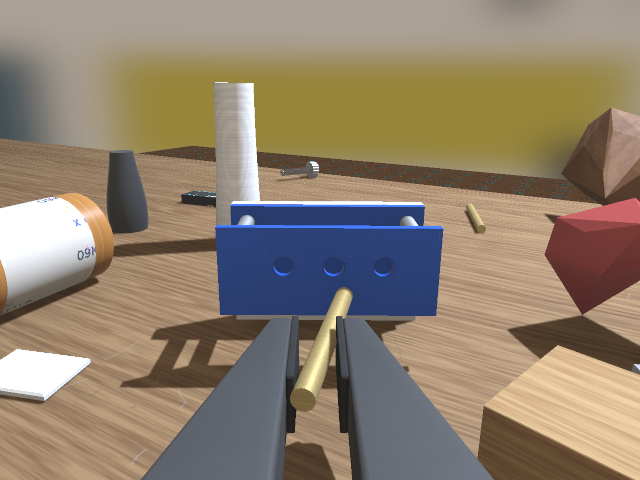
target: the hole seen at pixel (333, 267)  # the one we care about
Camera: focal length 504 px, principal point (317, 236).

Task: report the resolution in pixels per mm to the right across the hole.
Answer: 3.4
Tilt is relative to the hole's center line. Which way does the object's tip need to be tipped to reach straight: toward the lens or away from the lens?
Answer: Toward the lens, by 3.4°.
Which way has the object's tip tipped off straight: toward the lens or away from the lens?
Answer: Away from the lens, by 3.4°.
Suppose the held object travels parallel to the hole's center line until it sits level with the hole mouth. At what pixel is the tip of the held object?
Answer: (343, 290)
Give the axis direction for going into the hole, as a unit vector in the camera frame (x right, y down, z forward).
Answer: [0.00, -0.29, 0.96]
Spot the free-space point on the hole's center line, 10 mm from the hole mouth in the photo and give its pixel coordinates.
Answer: (335, 280)
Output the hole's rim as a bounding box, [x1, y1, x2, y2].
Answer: [323, 258, 344, 277]
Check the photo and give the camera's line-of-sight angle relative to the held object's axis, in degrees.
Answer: 22.9°
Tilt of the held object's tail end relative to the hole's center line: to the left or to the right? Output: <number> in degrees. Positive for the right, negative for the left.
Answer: -10.9
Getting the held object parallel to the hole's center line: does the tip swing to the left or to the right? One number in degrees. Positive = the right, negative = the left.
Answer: -10.9
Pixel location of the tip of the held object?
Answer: (344, 295)
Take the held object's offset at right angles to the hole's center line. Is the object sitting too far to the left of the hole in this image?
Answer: No
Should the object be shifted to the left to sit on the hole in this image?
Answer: Yes
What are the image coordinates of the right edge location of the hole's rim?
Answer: (344, 266)
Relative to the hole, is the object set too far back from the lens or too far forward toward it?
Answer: Too far back from the lens, 7 mm.
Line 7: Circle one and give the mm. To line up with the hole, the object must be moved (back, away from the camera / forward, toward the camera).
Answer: Forward, toward the camera, 7 mm
